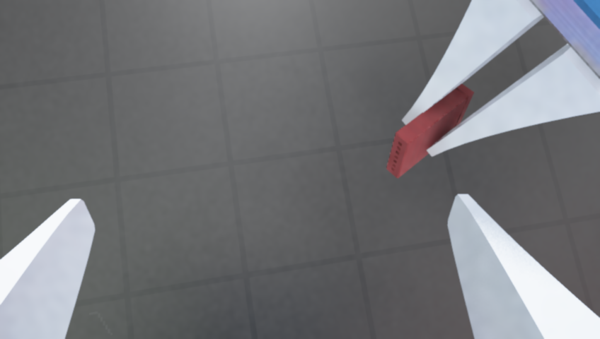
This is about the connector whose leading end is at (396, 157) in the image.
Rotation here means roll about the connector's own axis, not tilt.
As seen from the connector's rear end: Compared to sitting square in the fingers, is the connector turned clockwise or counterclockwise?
Clockwise
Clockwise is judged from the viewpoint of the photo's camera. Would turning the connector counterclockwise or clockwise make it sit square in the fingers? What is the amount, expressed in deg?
Clockwise, 20 degrees
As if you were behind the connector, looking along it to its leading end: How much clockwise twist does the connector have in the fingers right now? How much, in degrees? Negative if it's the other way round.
20
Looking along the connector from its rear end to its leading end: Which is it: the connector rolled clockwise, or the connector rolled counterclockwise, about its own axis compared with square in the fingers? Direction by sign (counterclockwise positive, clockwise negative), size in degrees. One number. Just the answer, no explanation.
-20
